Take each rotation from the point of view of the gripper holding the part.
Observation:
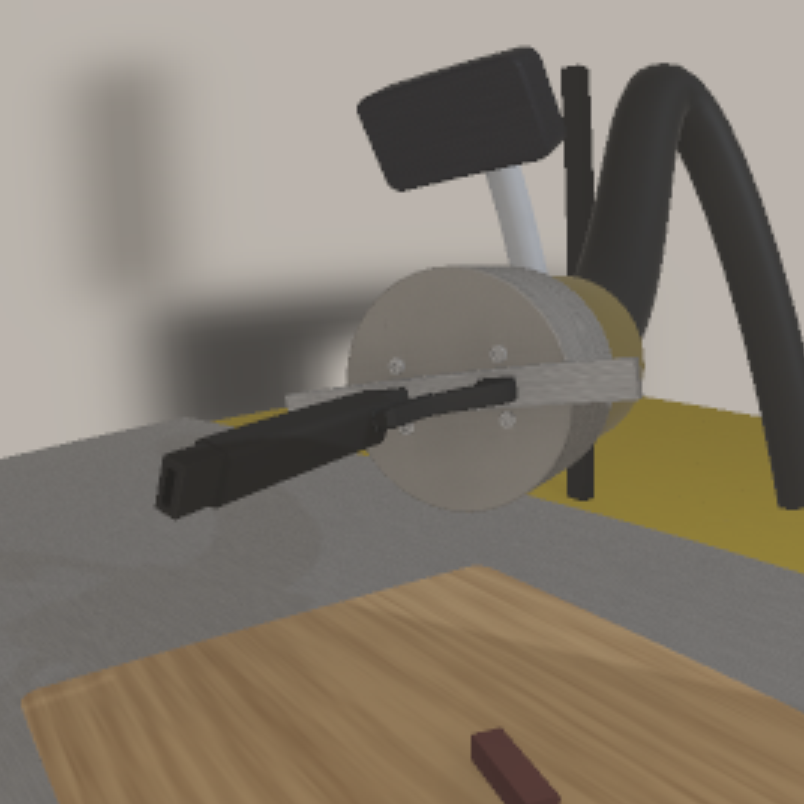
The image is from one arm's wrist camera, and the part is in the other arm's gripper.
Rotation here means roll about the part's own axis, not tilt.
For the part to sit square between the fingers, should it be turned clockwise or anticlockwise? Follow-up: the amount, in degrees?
29.7° clockwise

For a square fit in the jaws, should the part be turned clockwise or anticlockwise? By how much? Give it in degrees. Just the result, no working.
29.7° clockwise
